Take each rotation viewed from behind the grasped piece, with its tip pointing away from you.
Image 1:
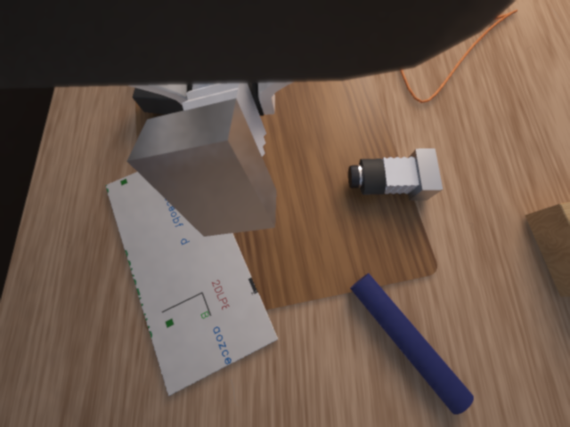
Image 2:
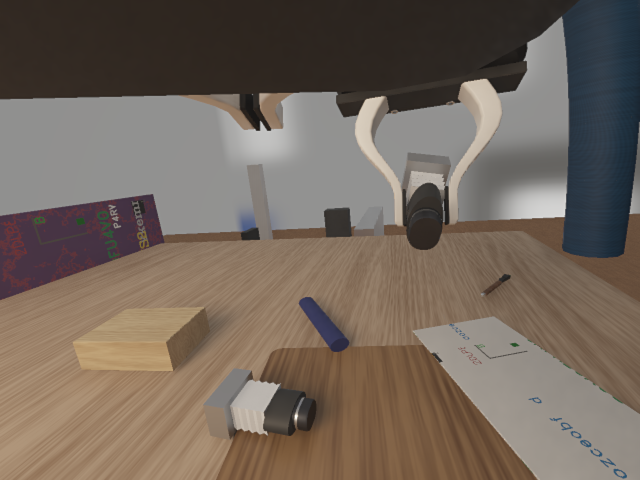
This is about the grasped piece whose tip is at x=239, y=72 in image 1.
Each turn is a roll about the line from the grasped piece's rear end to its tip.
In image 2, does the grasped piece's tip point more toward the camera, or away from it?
Toward

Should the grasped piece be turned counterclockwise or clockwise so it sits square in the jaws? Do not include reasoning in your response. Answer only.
Clockwise

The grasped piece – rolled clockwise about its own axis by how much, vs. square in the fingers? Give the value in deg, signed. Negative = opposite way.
-13
